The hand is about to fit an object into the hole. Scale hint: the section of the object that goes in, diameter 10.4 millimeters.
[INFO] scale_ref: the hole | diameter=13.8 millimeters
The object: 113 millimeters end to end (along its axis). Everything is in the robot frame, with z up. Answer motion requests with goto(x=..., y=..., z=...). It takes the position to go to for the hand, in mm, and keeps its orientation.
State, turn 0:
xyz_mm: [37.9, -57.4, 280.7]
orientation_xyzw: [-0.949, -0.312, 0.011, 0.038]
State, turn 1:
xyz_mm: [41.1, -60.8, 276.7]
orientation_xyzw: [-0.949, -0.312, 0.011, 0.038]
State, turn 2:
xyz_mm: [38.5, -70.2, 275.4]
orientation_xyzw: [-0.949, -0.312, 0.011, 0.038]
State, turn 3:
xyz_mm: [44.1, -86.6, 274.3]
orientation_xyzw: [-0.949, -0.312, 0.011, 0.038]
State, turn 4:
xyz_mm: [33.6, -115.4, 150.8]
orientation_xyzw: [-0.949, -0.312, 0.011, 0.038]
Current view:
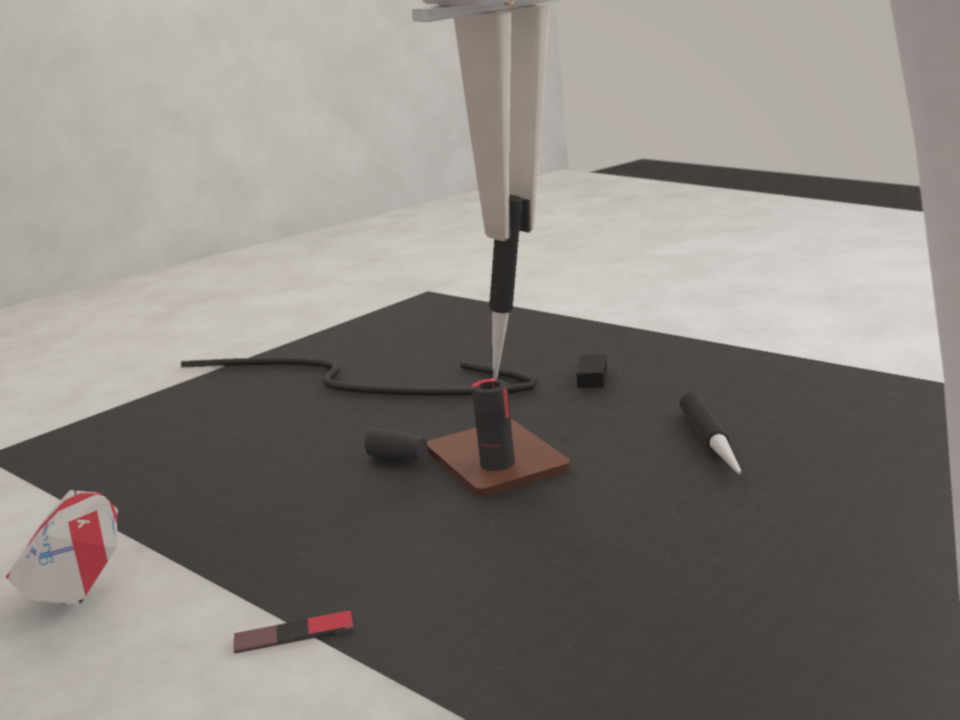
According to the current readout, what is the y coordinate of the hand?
-115.4
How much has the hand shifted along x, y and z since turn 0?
[-4.3, -58.0, -129.9]
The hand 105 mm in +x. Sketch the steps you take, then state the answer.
Now at [33.6, -115.4, 150.8]
Move by [105.0, 0.0, 0.0]
x: 33.6 + 105.0 = 138.6
y: -115.4 + 0.0 = -115.4
z: 150.8 + 0.0 = 150.8
=> goto(x=138.6, y=-115.4, z=150.8)
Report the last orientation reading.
[-0.949, -0.312, 0.011, 0.038]
